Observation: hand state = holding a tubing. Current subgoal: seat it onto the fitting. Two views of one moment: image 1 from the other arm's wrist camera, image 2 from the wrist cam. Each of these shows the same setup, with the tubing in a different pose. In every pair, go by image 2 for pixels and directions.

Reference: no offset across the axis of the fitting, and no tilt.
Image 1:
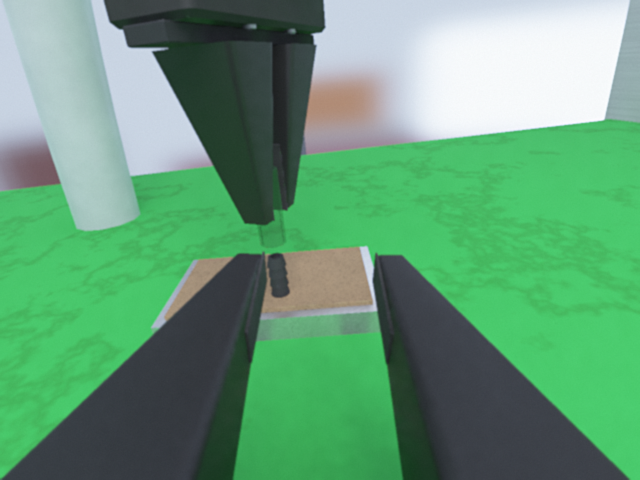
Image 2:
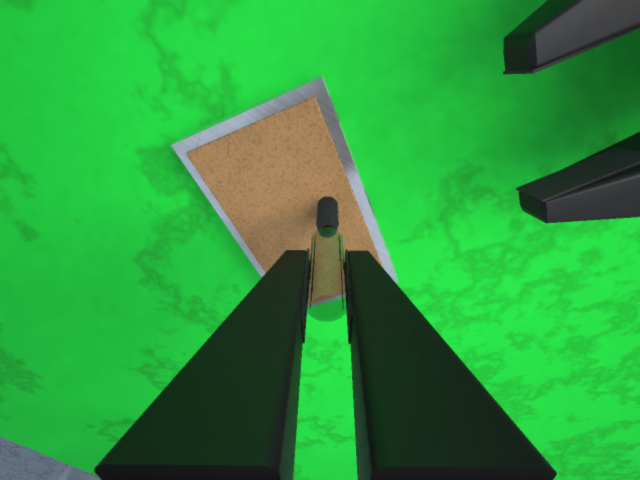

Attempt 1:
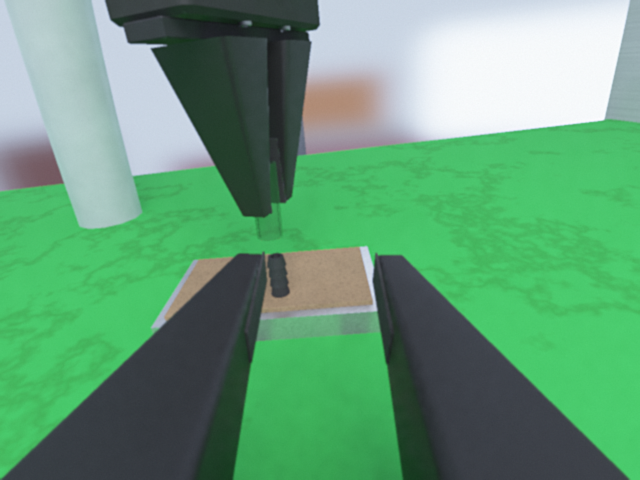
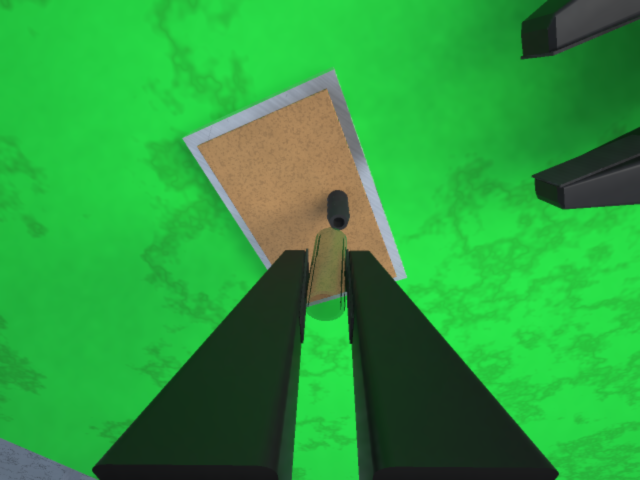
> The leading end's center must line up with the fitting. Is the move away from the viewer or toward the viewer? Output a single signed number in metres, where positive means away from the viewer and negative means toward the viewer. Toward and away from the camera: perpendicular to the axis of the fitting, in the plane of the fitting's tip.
-0.0033
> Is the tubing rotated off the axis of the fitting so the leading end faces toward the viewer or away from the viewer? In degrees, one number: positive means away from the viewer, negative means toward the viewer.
0
